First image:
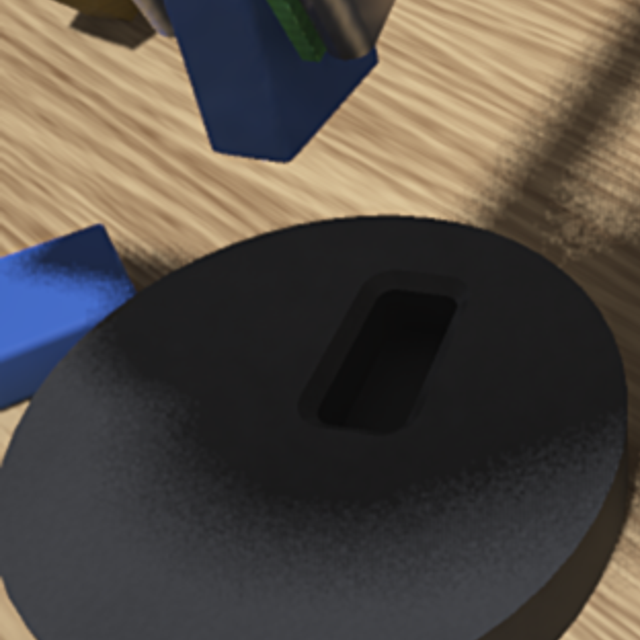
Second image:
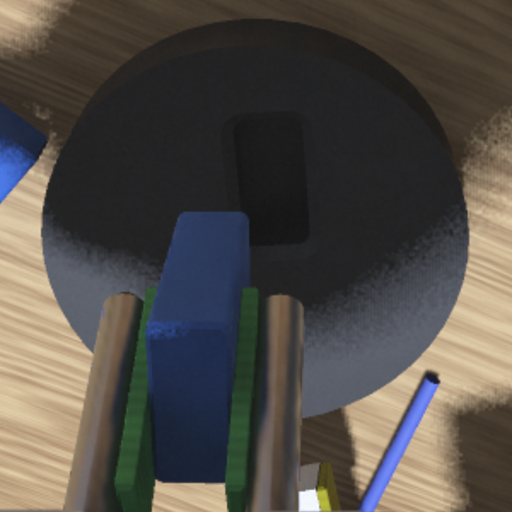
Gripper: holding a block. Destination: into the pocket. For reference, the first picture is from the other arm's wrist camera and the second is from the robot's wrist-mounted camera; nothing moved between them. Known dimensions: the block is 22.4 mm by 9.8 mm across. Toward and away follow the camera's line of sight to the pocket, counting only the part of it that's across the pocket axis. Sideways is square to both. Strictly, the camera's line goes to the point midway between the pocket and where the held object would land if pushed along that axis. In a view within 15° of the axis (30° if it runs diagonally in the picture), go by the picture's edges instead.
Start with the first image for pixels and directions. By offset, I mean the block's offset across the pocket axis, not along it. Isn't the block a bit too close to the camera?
No
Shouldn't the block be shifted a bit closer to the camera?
Yes
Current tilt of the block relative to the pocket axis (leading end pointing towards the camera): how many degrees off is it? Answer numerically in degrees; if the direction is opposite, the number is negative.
1
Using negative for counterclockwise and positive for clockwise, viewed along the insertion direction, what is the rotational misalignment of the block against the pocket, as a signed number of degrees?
+4°
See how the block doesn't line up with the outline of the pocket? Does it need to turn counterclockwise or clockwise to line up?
counterclockwise
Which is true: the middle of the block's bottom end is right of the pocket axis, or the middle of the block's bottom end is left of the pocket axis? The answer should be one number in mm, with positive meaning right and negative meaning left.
-3
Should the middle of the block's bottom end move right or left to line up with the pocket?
right
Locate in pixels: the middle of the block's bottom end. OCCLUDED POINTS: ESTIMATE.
(301, 106)
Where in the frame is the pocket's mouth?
(388, 345)
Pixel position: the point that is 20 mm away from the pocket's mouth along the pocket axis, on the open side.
(363, 231)
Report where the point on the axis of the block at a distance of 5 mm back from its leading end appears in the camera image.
(292, 68)
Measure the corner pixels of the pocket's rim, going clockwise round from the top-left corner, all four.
(380, 277), (460, 287), (398, 425), (307, 412)
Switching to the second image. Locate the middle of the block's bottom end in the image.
(215, 281)
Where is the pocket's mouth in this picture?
(271, 188)
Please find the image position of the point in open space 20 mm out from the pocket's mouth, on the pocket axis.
(266, 247)
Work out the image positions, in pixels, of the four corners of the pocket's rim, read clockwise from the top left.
(231, 124), (301, 120), (310, 248), (243, 252)
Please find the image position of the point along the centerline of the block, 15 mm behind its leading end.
(203, 341)
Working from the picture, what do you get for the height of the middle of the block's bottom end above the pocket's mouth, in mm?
35
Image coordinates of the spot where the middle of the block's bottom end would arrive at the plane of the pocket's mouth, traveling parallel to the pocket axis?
(234, 171)
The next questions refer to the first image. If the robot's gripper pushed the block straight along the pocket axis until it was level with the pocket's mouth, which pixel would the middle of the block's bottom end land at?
(355, 320)
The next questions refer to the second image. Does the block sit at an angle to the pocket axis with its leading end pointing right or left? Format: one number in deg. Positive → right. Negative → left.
1
